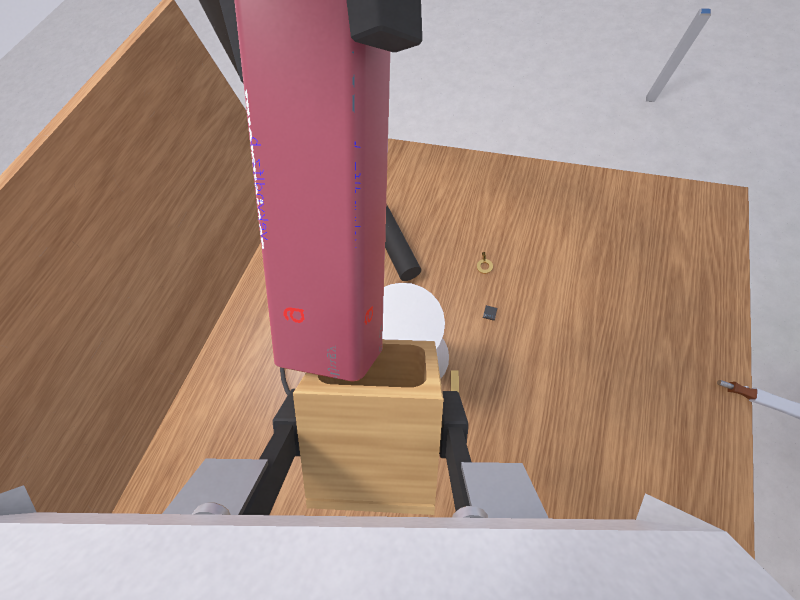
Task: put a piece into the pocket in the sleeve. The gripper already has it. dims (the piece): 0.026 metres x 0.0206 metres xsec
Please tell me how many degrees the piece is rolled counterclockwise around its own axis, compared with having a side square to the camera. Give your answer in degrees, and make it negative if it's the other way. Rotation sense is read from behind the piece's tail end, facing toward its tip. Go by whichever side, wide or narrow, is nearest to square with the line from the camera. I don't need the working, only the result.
-28
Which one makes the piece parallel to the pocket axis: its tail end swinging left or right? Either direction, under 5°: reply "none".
none
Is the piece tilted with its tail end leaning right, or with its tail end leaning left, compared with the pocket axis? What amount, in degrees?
1° right
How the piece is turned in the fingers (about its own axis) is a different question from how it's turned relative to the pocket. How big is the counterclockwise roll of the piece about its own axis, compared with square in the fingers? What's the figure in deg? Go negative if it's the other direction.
22
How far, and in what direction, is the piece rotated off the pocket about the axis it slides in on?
12 degrees clockwise
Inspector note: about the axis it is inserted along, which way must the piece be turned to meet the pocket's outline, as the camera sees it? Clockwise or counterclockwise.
counterclockwise
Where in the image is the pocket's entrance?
(375, 362)
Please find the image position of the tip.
(331, 357)
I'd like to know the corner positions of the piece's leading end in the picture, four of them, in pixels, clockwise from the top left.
(273, 366), (311, 337), (381, 349), (358, 382)
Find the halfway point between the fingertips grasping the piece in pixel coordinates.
(320, 66)
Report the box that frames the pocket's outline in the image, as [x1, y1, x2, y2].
[312, 341, 427, 388]
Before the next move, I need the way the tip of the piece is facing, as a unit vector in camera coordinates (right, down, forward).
[-0.05, 0.94, 0.34]
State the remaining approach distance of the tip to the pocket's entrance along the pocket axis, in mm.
2 mm
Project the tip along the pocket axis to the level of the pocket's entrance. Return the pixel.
(331, 363)
